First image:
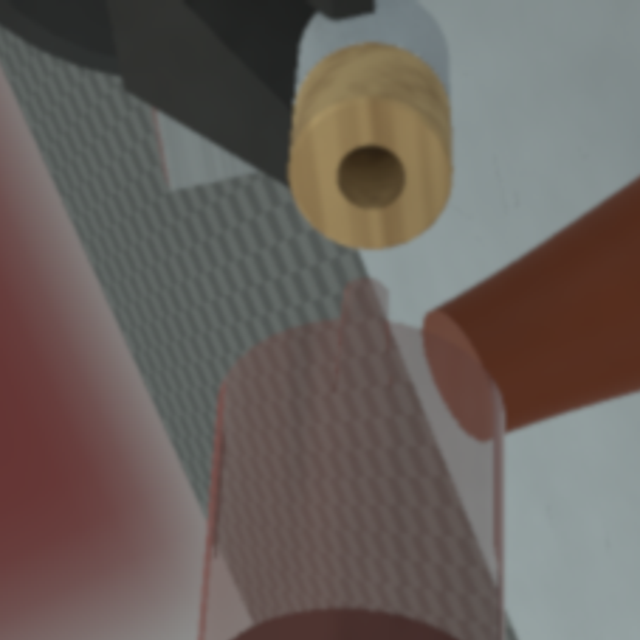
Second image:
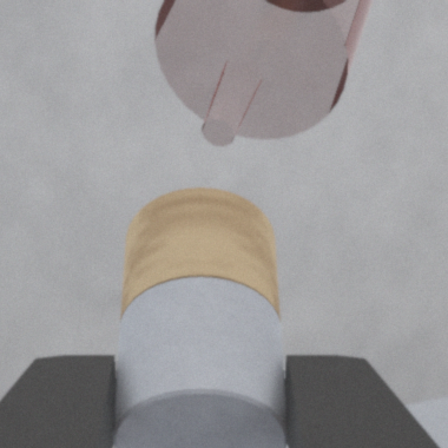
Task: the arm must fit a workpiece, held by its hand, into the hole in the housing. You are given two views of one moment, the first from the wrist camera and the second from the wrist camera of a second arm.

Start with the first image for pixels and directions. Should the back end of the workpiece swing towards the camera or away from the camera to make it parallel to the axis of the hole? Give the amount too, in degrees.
Towards, 17°

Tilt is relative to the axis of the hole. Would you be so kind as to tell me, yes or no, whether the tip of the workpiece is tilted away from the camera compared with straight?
No

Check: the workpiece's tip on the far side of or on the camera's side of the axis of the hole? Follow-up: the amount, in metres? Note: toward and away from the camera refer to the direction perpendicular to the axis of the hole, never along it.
Far side, 0.002 m

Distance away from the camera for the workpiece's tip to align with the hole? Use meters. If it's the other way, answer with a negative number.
-0.002

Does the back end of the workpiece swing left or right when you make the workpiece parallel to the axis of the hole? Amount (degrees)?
0°

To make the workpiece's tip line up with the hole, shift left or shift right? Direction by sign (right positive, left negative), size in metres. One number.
0.000
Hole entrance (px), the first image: (371, 177)
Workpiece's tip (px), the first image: (366, 292)
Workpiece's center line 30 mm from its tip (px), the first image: (354, 582)
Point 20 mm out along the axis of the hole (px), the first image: (368, 292)
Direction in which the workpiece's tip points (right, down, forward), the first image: [0.01, -0.88, 0.48]
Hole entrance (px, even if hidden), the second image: (200, 243)
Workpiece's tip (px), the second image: (217, 132)
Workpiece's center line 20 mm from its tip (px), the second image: (263, 25)
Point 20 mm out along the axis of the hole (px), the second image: (200, 117)
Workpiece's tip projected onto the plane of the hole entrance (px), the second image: (219, 240)
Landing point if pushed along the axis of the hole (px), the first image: (368, 197)
